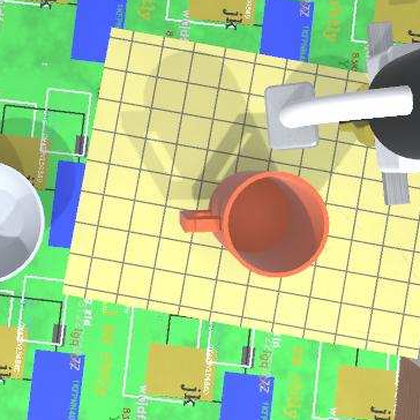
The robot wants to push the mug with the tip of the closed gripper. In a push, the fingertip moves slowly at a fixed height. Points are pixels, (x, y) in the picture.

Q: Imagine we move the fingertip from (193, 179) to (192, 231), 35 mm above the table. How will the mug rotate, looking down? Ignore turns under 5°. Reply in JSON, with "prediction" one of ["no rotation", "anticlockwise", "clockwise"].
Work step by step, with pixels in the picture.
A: In the picture, it goes mostly down.
The center of mass is at (253, 217).
The push's line passes left of the center of mass.
Pushing down, left of the center of mass, turns it counterclockwise.
Answer: {"prediction": "anticlockwise"}
